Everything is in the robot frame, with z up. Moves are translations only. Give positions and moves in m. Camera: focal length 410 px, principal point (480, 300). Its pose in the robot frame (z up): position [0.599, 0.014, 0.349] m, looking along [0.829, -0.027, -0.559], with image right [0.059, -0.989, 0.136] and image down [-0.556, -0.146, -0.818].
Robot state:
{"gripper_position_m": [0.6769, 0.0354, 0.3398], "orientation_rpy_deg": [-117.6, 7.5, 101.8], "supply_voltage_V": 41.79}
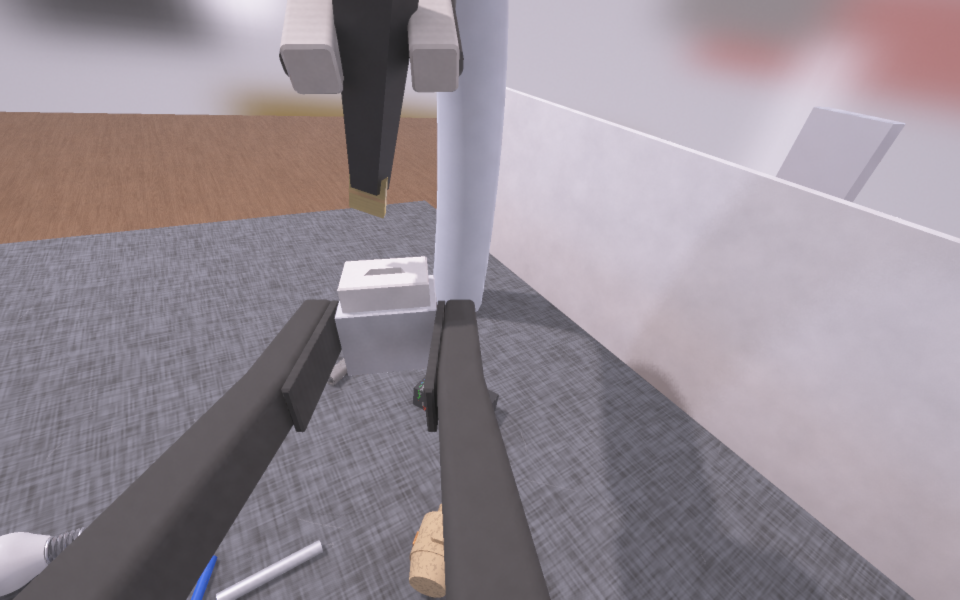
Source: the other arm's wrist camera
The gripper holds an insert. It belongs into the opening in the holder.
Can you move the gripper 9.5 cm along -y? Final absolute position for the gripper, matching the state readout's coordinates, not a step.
[0.6769, -0.0596, 0.3398]
